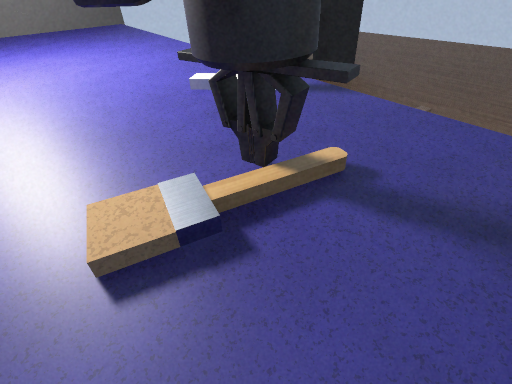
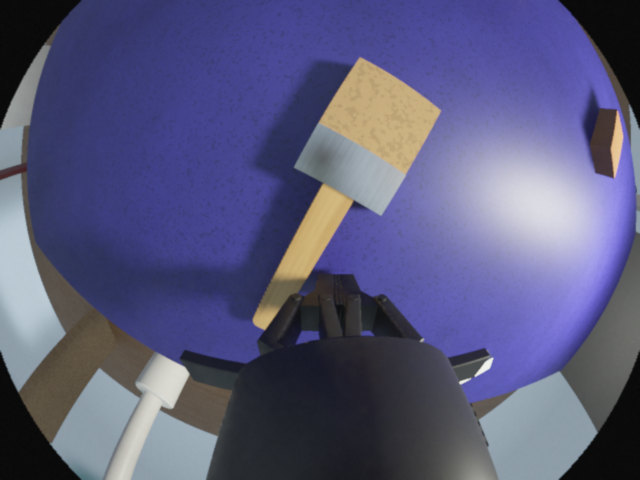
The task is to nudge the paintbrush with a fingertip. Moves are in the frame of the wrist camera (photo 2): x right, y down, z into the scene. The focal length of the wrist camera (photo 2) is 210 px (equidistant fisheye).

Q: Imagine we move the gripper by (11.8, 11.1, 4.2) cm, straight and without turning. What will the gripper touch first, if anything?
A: Nothing
